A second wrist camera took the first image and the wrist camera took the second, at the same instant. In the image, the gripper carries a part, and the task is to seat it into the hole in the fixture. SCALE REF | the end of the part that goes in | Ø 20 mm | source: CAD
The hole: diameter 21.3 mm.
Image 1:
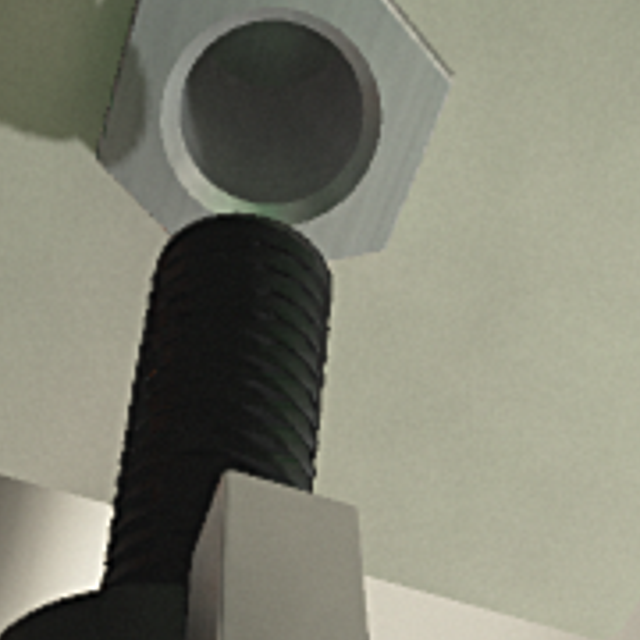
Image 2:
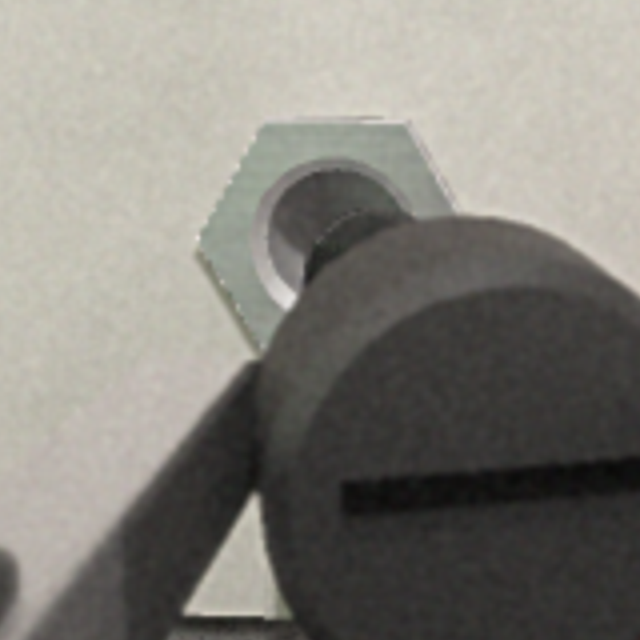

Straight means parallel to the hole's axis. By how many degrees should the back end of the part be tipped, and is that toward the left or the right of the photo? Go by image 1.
4°, toward the right.

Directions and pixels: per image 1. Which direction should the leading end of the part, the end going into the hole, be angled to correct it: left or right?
left

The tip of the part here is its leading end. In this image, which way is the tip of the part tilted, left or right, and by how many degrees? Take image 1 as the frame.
Right, 4 degrees

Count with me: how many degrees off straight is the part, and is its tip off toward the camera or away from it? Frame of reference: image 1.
16 degrees, toward the camera.

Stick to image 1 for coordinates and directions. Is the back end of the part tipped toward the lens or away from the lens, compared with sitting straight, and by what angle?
Away from the lens, 16°

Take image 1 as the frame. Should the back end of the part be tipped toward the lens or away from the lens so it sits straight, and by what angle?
Toward the lens, 16°

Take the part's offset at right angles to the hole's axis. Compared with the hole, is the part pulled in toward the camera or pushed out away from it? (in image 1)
Pushed out

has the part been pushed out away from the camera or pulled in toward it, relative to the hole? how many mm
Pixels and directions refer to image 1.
pushed out away from the camera, 9.0 mm

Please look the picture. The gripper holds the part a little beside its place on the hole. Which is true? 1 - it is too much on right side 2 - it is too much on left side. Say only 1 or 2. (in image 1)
2

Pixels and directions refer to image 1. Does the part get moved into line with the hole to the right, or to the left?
right
